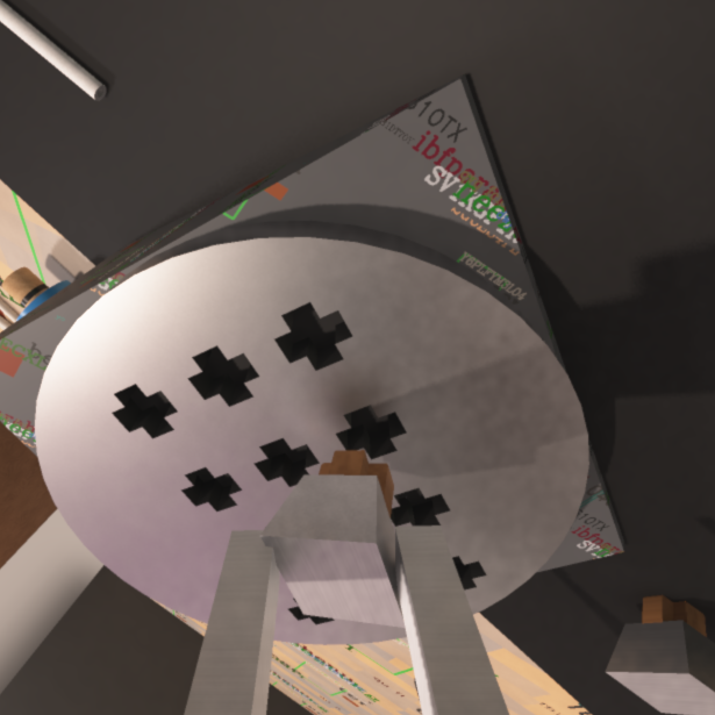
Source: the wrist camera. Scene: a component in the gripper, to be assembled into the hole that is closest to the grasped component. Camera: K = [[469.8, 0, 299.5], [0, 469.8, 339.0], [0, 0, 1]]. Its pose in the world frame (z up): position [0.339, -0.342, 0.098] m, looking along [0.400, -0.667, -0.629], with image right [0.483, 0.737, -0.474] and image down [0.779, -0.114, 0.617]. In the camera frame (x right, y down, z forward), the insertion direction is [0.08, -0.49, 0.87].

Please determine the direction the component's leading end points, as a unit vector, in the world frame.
[-0.01, -0.26, -0.96]
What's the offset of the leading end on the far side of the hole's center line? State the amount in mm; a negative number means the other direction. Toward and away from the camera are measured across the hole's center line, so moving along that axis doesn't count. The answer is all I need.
3.7
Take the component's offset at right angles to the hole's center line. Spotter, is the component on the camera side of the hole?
No
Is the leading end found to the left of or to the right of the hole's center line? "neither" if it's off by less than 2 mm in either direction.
left
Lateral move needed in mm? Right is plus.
4.6 mm
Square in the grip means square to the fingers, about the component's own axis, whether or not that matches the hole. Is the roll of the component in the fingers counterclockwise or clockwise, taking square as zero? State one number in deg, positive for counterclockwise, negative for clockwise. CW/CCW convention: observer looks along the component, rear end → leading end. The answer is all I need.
13
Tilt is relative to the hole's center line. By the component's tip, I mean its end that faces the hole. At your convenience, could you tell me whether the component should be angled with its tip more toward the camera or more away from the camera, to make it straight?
Away
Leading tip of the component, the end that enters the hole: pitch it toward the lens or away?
Away
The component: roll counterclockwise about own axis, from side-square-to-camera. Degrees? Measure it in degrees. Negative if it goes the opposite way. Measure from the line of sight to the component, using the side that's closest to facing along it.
21
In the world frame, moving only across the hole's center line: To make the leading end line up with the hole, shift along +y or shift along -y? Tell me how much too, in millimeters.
+y, 5.1 mm
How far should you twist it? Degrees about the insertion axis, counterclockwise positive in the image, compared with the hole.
+12
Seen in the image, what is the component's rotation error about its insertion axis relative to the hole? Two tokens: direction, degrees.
clockwise 12
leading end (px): (357, 472)
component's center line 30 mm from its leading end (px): (338, 569)
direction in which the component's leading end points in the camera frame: [0.26, -0.57, 0.78]
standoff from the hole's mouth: 13.1 mm
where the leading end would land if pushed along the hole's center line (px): (356, 442)
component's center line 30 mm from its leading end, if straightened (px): (361, 564)
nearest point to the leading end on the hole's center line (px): (373, 463)
